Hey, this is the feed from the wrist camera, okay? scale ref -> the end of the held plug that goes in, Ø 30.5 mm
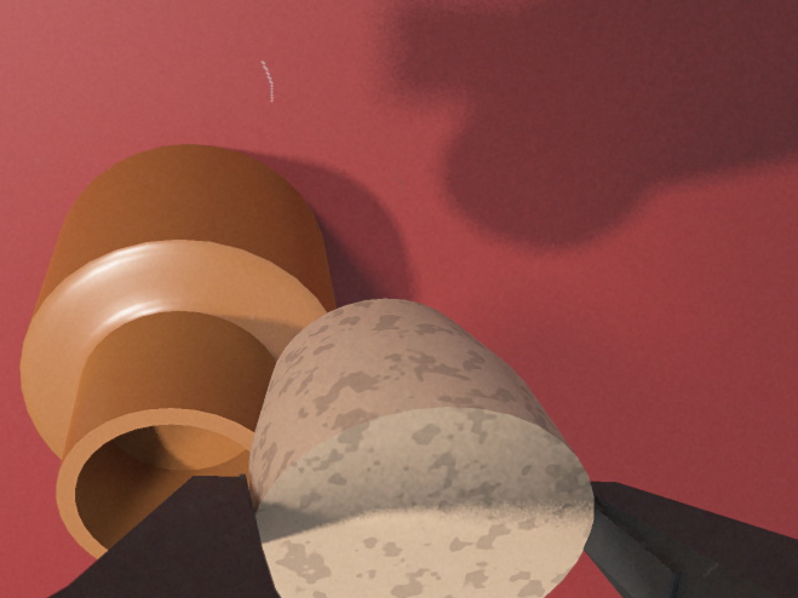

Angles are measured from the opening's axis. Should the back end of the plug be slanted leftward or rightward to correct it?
It should be slanted leftward.
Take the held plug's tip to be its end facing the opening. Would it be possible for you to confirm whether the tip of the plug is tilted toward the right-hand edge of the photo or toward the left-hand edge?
It is tilted toward the left-hand edge.
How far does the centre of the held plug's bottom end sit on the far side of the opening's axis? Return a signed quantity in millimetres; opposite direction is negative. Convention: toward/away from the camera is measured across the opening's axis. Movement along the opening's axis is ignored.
-29
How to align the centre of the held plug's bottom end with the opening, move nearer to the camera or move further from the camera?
further
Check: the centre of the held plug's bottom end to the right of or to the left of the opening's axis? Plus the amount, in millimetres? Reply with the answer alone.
right, 27 mm
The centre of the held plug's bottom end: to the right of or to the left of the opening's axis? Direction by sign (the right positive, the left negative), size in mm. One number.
27
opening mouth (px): x=174, y=503
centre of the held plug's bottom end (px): x=371, y=389
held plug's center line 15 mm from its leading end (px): x=396, y=471
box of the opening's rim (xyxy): [75, 425, 274, 570]
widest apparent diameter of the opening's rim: 200 px
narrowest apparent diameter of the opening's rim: 145 px
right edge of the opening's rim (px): x=275, y=499
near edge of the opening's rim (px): x=164, y=424
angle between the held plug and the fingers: 21 degrees
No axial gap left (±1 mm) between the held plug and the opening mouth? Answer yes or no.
no
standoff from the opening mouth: 13 mm
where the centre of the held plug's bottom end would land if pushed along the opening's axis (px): x=359, y=331
